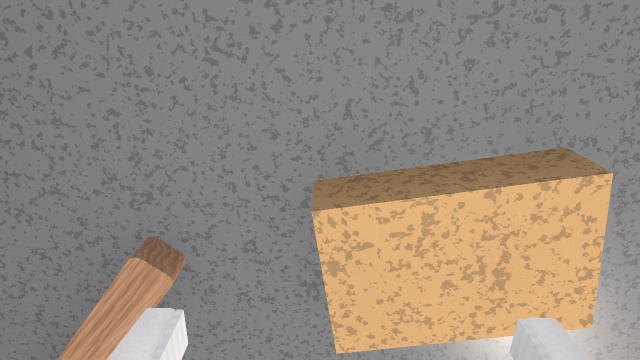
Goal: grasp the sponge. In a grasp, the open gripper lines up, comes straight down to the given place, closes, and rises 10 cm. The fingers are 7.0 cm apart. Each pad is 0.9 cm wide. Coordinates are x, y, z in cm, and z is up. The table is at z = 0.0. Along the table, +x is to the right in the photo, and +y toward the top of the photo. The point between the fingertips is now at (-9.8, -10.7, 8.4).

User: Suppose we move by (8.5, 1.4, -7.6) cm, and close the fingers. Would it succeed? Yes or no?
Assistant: No

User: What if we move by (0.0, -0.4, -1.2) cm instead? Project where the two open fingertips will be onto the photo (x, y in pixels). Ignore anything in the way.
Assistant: (204, 304) and (488, 311)

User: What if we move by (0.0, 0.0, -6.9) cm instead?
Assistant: (246, 194) and (433, 199)

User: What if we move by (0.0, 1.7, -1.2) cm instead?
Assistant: (195, 230) and (502, 237)
